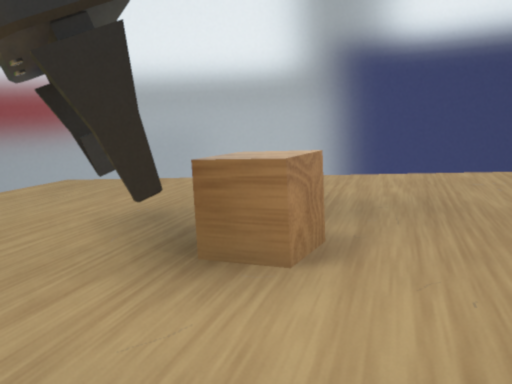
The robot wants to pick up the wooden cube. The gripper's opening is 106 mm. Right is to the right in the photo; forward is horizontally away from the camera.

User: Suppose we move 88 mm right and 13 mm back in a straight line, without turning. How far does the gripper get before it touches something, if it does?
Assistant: About 25 mm
